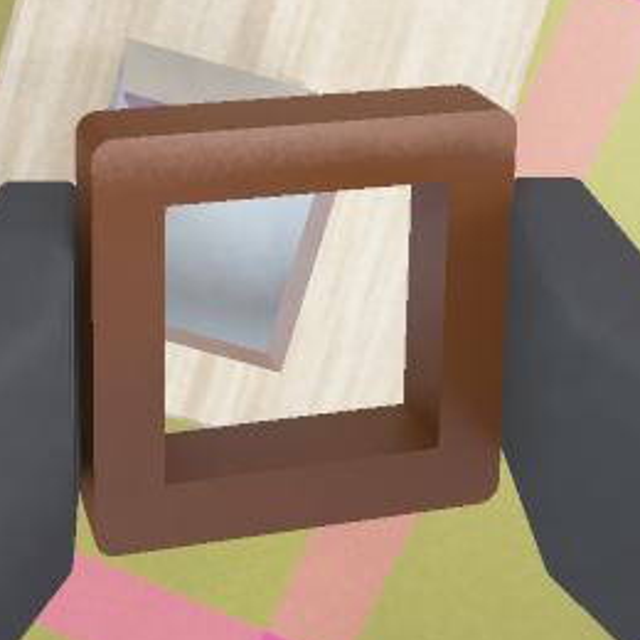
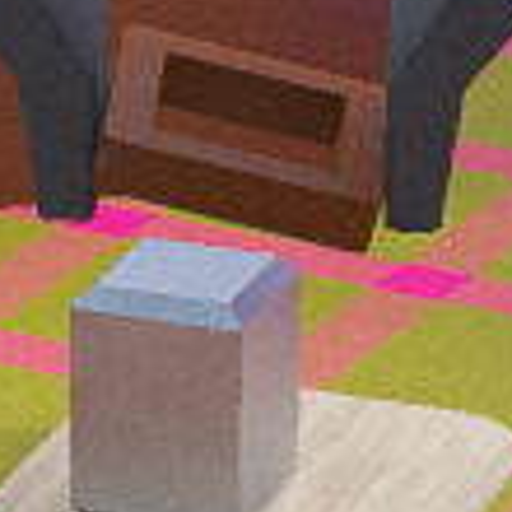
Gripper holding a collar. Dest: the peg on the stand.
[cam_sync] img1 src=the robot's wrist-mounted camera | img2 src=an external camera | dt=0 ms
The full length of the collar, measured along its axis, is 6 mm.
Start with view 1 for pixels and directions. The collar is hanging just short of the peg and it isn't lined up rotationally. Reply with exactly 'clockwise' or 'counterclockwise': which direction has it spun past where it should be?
counterclockwise
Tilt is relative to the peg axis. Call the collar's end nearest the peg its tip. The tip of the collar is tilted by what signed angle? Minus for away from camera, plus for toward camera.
+7°
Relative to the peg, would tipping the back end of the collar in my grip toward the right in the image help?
No
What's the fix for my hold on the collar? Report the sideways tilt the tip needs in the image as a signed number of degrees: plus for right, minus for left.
13°
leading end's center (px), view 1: (278, 292)
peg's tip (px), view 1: (202, 241)
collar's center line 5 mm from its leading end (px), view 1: (303, 326)
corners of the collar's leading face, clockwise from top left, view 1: (74, 110), (477, 81), (460, 454), (78, 506)
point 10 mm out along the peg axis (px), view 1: (206, 289)
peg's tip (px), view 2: (186, 269)
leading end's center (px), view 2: (236, 164)
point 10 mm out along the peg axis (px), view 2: (187, 176)
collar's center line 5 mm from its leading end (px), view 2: (248, 119)
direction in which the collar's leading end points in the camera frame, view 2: [-0.20, 0.86, 0.47]
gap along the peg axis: 11.3 mm
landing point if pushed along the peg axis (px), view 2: (235, 270)
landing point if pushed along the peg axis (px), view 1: (266, 238)
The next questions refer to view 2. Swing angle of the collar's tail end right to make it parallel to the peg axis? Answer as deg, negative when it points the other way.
-13
